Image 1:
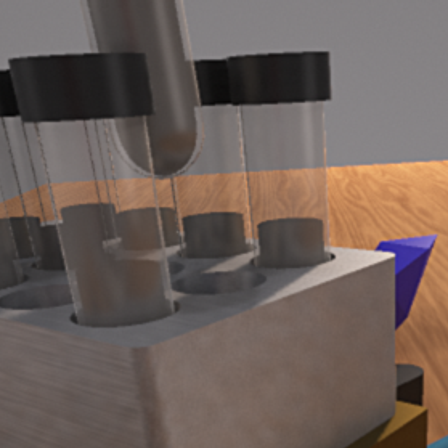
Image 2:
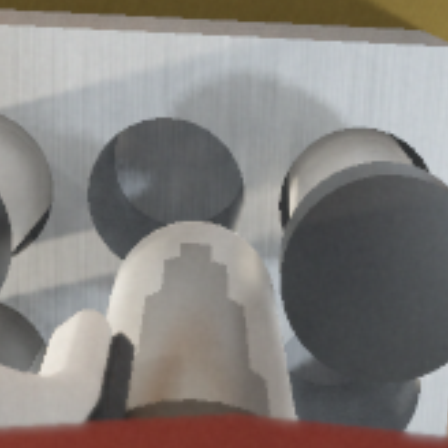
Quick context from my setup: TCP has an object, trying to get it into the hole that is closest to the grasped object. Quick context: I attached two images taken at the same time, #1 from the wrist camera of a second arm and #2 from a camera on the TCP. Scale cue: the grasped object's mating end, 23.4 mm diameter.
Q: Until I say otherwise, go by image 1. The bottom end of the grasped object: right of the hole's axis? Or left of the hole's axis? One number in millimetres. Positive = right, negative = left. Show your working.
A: Tip at (167, 178), hole at (218, 282)
Gap along the axis ≈ 27.2 mm
Pushed straight in, it lands at (182, 284)
Its miss has a component of 35.9 px left
Scale that way ≈ 3.65 px/mm
Offset = 35.9 / 3.65 = 9.8 mm
Final answer: -9.8
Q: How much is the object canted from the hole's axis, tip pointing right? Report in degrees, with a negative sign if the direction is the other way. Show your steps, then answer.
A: Tip at (167, 178)
30 mm back along its center line: (139, 42)
If it were straight, that would be at (147, 41)
The difference has a component of 7.7 px left
At about 4.28 px/mm, that's 7.7 / 4.28 = 1.8 mm
Its back end leans asin(1.8 / 30) = 3° that way, so its tip points right
Final answer: +3
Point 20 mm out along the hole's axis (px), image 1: (209, 205)
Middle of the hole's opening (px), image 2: (166, 197)
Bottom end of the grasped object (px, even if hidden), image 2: (194, 280)
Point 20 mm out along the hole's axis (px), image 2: (157, 219)
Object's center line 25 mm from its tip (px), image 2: (192, 332)
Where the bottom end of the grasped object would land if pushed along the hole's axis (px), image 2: (201, 243)
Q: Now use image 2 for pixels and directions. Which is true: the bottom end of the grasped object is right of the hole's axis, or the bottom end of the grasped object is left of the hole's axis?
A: Right
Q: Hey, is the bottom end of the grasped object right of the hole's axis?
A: Yes
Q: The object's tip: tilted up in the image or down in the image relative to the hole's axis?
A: Up
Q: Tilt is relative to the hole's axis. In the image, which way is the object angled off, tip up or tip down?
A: Tip up
